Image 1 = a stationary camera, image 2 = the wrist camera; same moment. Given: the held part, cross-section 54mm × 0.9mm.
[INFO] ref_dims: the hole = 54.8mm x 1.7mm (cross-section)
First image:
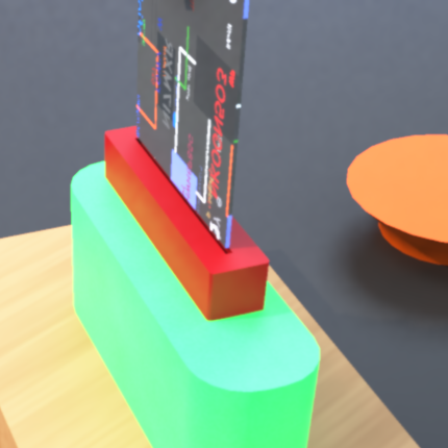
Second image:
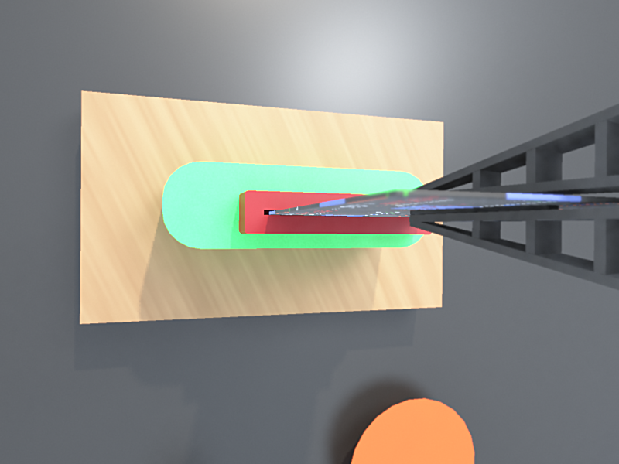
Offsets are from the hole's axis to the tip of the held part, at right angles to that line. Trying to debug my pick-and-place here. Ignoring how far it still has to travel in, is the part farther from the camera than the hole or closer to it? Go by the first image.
Farther
